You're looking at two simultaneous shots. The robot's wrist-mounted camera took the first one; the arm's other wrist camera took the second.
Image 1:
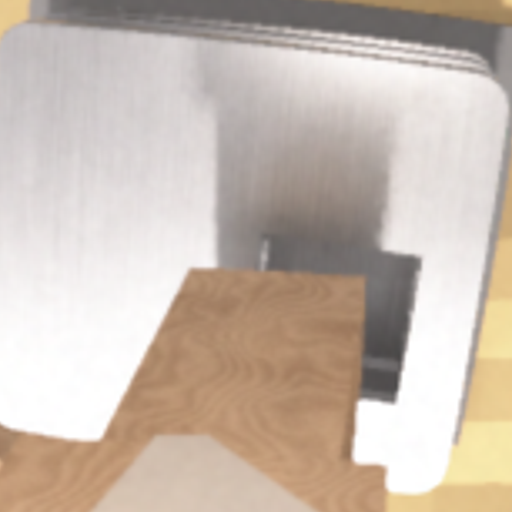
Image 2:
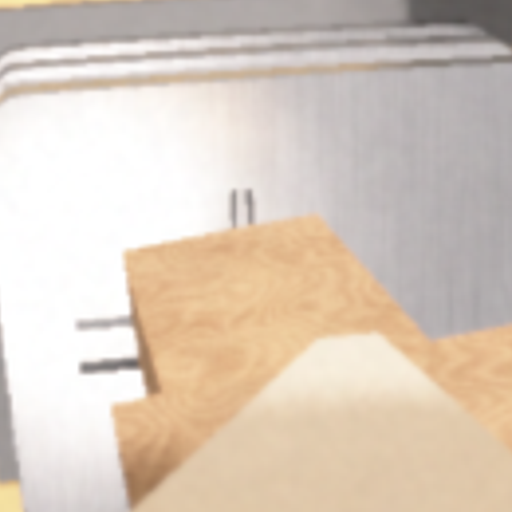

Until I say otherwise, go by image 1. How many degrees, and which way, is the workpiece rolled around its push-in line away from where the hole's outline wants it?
5° counterclockwise.
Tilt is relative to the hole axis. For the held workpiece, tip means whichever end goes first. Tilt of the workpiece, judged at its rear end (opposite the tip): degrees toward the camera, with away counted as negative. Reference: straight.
-4°
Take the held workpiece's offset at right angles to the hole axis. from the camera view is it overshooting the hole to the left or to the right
to the left
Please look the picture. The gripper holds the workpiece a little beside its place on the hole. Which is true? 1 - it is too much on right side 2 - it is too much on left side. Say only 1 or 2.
2
